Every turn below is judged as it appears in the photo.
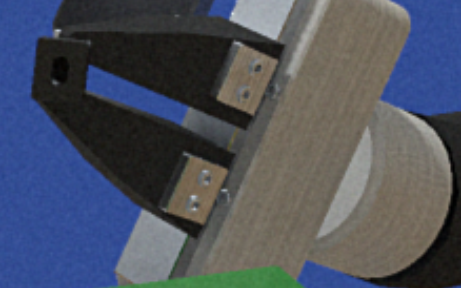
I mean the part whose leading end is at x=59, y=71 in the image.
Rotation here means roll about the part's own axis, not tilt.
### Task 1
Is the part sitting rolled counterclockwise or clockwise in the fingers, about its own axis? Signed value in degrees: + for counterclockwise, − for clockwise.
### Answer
18

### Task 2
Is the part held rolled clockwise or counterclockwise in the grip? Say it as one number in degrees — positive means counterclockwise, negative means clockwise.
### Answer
18
